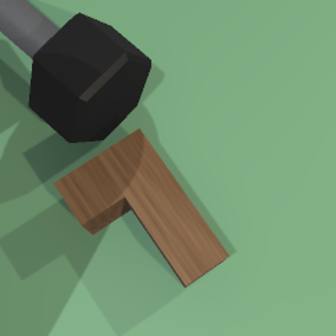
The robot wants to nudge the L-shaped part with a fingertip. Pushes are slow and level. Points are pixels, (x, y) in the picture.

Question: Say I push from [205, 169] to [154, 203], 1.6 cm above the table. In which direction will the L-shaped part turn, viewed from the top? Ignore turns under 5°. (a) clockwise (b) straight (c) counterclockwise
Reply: b
